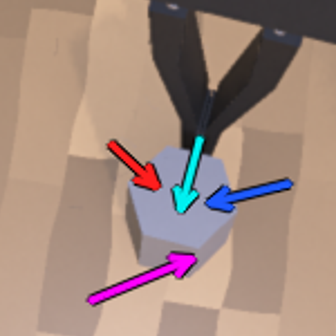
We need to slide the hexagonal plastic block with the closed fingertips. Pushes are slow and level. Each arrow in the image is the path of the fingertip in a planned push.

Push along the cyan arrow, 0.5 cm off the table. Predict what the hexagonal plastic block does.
It slides along with almost no turn.
